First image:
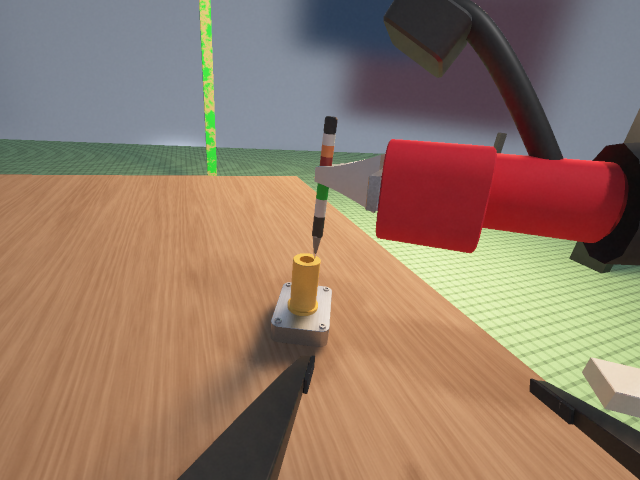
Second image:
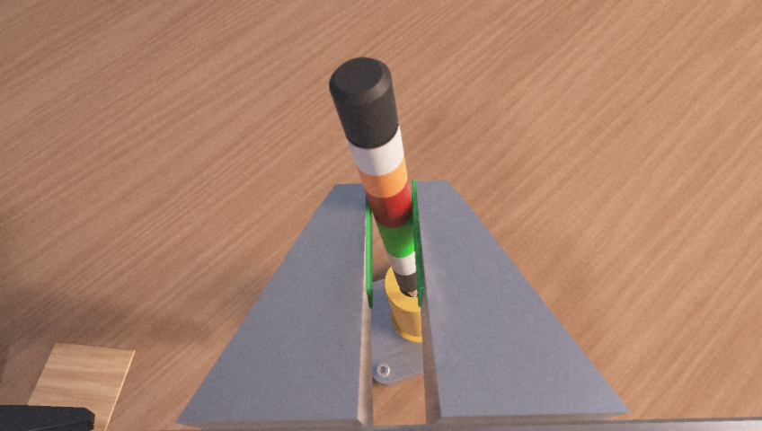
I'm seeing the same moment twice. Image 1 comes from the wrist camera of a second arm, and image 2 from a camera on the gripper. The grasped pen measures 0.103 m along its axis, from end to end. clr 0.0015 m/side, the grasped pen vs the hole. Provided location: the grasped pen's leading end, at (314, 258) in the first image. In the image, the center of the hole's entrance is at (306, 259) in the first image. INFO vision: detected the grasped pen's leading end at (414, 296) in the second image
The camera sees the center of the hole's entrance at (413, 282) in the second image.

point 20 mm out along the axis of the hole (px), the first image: (308, 235)
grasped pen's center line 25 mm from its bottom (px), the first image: (318, 229)
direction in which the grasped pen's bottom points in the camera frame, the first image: [-0.12, 0.90, 0.43]
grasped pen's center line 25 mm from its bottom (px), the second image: (408, 273)
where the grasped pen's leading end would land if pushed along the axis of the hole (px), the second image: (414, 298)
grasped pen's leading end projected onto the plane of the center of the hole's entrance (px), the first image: (314, 261)
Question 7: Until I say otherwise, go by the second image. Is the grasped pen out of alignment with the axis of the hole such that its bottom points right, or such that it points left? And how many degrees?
1.0 deg right
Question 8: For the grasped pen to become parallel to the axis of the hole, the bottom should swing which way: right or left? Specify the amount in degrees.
1.0 deg left
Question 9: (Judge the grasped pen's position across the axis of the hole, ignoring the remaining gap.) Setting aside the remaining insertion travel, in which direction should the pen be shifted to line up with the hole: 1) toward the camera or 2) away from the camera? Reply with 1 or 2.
2
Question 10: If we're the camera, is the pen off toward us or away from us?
toward us
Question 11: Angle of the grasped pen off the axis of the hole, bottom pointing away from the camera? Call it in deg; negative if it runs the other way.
1.2
